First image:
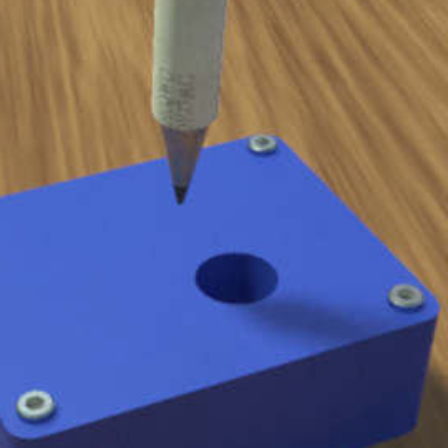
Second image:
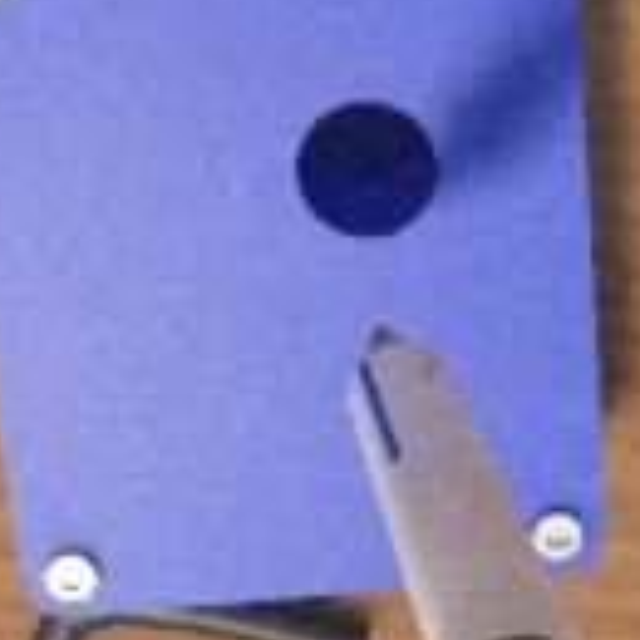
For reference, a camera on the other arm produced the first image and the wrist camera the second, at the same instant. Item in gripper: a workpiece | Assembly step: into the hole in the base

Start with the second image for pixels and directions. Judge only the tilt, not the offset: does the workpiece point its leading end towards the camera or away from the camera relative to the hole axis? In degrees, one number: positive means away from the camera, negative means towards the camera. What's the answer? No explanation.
0
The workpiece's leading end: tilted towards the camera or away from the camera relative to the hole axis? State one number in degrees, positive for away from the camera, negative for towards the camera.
0
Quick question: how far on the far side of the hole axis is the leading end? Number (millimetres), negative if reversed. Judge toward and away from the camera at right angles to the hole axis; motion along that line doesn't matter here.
+10.9
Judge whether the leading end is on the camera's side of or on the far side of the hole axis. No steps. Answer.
Far side
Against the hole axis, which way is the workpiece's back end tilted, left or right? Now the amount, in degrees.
Right, 6 degrees
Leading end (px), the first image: (180, 202)
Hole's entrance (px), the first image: (236, 277)
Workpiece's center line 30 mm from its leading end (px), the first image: (188, 44)
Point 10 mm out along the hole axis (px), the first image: (238, 232)
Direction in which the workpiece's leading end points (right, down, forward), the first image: [0.00, 0.70, 0.71]
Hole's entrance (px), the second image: (367, 170)
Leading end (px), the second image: (378, 330)
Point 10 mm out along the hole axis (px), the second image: (368, 197)
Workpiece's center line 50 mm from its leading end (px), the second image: (456, 530)
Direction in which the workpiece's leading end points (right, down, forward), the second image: [-0.19, -0.39, 0.90]
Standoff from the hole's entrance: 19.2 mm
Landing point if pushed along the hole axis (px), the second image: (375, 269)
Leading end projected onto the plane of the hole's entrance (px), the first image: (180, 293)
